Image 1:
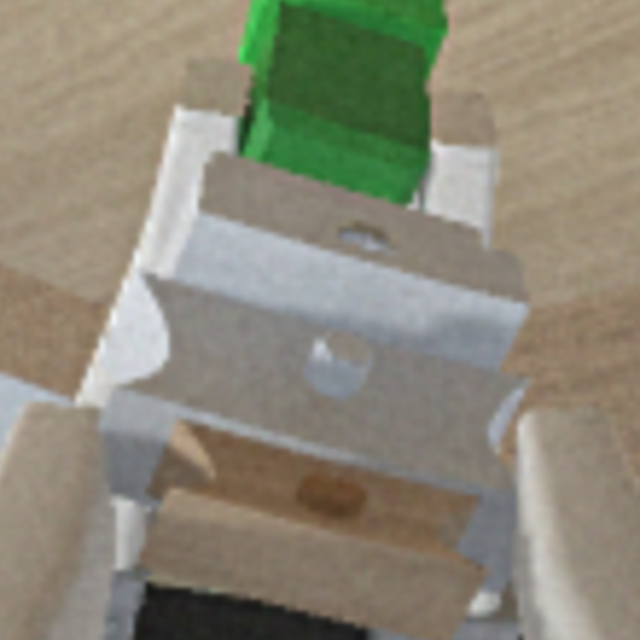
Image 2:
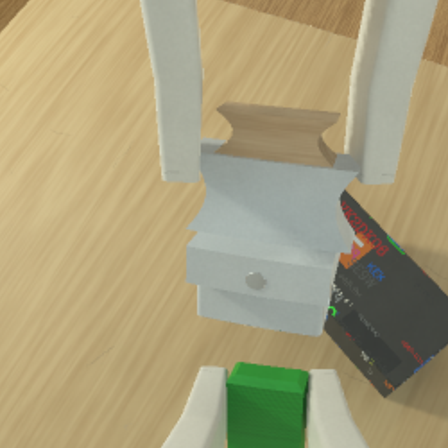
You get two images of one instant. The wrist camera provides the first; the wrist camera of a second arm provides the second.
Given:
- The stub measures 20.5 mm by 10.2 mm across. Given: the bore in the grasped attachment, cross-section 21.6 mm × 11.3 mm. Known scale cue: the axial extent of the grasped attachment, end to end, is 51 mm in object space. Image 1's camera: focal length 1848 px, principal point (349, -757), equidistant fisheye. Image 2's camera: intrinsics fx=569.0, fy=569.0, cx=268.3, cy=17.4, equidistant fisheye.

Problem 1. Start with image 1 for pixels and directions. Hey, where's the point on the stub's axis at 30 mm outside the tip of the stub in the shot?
(324, 287)
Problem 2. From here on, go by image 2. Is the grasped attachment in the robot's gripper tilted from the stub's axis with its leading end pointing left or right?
left
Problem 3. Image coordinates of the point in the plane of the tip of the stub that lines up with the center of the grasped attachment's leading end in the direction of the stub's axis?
(264, 375)
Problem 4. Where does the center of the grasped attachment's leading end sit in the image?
(266, 306)
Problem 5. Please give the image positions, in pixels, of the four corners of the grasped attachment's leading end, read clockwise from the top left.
(219, 277), (331, 295), (320, 338), (195, 315)
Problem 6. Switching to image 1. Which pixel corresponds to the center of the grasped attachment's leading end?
(315, 264)
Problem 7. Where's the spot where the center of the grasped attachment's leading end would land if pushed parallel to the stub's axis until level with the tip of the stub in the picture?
(322, 181)
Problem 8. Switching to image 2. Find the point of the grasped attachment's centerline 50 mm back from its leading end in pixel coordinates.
(278, 115)
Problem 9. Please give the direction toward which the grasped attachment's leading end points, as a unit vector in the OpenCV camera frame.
[-0.06, 1.00, 0.08]
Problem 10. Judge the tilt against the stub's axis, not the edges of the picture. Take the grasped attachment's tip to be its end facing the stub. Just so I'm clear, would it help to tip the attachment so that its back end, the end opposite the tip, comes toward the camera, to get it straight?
No
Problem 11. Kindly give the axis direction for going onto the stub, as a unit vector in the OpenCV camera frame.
[-0.02, 1.00, 0.01]
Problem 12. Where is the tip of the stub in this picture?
(268, 372)
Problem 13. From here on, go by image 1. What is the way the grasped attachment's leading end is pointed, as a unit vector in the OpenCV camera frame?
[-0.01, 0.01, 1.00]
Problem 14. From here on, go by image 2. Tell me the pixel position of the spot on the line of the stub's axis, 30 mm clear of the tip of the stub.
(270, 276)
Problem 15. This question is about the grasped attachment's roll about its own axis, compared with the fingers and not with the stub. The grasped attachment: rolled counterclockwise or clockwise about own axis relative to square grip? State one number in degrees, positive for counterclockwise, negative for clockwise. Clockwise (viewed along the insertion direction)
-19
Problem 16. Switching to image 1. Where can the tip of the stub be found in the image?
(332, 170)
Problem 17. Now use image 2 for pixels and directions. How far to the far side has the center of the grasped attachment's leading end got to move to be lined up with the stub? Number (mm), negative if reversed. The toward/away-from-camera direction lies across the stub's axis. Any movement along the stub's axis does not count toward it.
1.5
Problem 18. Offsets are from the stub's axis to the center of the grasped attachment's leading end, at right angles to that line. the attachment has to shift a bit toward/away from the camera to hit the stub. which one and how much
away, 1.5 mm
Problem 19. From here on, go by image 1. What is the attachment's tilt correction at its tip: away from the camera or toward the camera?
The tip needs 4° away from the camera.
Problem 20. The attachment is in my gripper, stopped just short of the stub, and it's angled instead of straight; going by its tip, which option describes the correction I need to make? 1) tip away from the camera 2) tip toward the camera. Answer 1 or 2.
1
